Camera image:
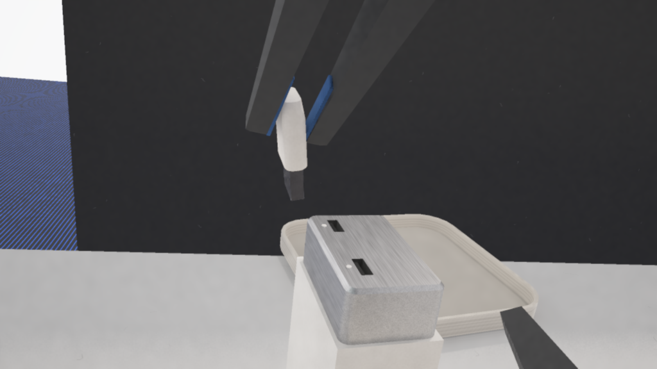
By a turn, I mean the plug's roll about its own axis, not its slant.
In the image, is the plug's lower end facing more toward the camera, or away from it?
away

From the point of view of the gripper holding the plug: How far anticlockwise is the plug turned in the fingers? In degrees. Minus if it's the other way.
+3

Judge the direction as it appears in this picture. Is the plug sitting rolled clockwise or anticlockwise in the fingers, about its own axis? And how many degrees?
anticlockwise, 3 degrees

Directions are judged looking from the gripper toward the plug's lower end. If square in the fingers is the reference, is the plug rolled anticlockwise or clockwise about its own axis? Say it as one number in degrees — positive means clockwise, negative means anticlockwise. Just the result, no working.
-3
